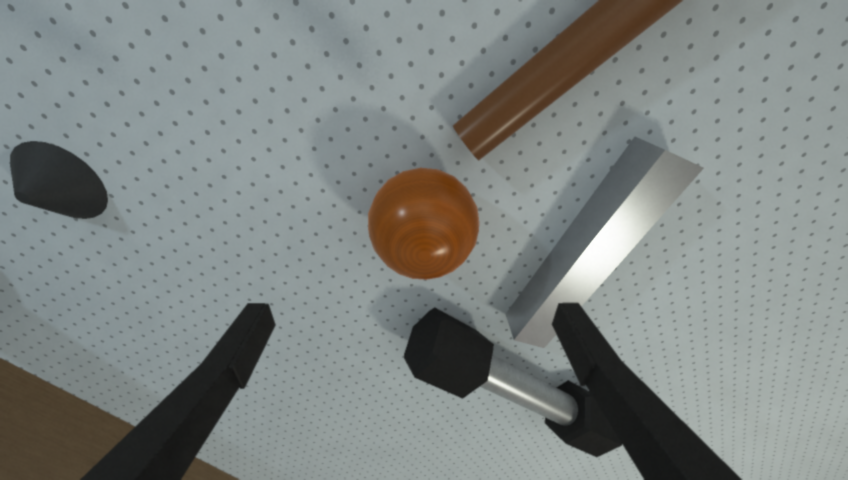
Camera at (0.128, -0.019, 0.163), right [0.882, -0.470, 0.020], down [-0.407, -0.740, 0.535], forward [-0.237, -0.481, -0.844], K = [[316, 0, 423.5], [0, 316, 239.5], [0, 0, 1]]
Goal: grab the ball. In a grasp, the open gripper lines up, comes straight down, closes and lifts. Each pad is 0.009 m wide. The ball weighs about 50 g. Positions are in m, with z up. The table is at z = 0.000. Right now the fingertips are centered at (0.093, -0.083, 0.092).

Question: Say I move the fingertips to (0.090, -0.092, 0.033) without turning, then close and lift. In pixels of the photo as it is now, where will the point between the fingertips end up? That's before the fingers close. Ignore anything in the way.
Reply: (419, 238)

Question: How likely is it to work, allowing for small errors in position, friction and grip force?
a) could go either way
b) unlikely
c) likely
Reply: c

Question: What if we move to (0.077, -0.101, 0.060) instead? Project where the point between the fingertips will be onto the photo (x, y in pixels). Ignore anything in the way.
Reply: (402, 300)

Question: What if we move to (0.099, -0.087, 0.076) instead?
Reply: (434, 283)

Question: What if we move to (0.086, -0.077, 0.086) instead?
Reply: (387, 297)
